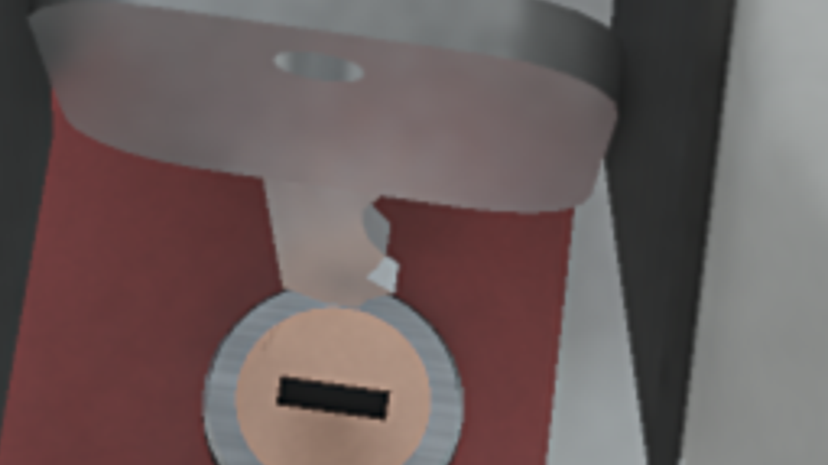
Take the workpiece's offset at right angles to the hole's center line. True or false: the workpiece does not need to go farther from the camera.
True

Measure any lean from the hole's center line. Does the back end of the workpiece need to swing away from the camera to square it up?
Yes

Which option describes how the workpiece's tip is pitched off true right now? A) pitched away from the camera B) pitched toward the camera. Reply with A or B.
A

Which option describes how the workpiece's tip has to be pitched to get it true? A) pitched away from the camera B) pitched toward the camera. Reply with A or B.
B
